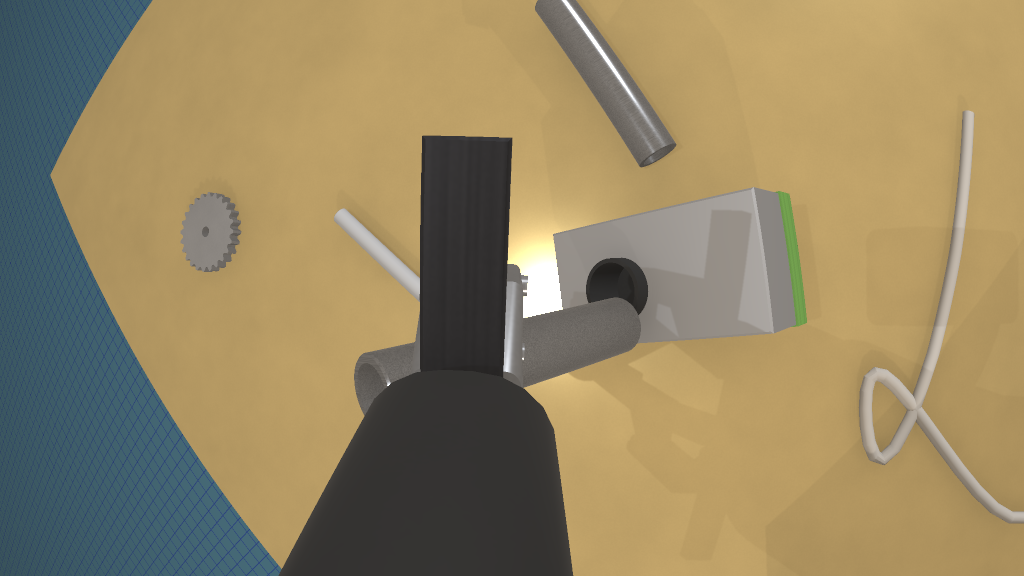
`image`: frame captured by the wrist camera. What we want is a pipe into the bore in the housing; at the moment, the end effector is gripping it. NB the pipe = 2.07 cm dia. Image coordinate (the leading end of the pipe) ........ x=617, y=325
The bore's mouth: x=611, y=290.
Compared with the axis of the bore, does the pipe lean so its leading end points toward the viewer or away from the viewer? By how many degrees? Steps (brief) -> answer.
If it were straight, the pipe would be seen about 36° from end-on
It's seen about 39° from end-on
Its rear end leans 39 - 36 = 3° away from the viewer, so its leading end points toward the viewer
=> 3° toward

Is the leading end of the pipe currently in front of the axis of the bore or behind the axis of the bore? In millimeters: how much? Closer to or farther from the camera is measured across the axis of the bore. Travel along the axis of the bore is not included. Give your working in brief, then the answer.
Leading end at x=617, y=325, bore at x=611, y=290
Gap along the axis ≈ 3.1 mm
Pushed straight in, it lands at x=622, y=324
Its miss has a component of 6.7 px toward the viewer
Scale that way ≈ 2.14 px/mm
Offset = 6.7 / 2.14 = 3.1 mm
=> 3.1 mm in front

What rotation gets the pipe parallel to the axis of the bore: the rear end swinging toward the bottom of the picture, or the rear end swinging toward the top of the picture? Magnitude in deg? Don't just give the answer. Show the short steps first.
Leading end at x=617, y=325
50 mm back along its center line: x=519, y=353
If it were straight, that would be at x=521, y=343
The difference has a component of 10.2 px toward the bottom of the picture
At about 3.27 px/mm, that's 10.2 / 3.27 = 3.1 mm
Its rear end leans asin(3.1 / 50) = 4° that way, so its leading end points toward the top of the picture
=> 4° up

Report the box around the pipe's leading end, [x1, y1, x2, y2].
[596, 297, 640, 352]

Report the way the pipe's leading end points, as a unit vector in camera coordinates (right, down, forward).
[0.74, -0.13, 0.66]
